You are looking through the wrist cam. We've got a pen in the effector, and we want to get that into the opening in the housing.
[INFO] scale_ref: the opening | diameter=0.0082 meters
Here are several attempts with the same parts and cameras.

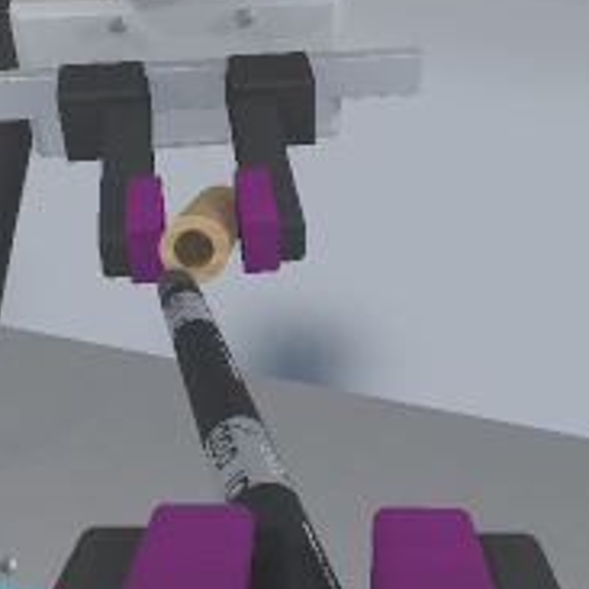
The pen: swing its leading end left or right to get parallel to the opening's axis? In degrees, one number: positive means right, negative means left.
13.5

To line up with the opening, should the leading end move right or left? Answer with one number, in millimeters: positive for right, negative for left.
0.4

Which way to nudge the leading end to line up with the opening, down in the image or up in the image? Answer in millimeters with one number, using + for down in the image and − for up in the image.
-2.7

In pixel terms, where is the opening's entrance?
(193, 250)

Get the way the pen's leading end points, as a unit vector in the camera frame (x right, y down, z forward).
[-0.26, -0.19, 0.95]

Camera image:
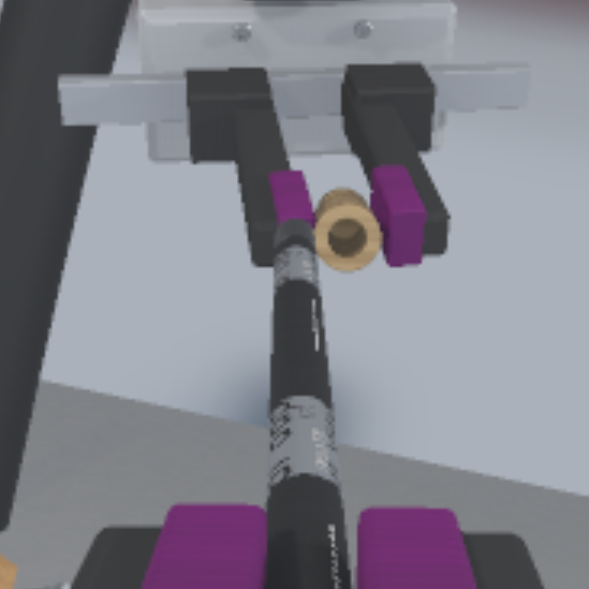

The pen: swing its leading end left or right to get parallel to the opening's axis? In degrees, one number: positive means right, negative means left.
2.1

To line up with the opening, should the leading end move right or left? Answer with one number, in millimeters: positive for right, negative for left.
10.3

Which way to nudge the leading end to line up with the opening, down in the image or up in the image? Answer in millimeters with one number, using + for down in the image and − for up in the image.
3.3

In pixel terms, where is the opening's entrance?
(347, 238)

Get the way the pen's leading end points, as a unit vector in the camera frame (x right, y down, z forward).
[-0.07, -0.27, 0.96]
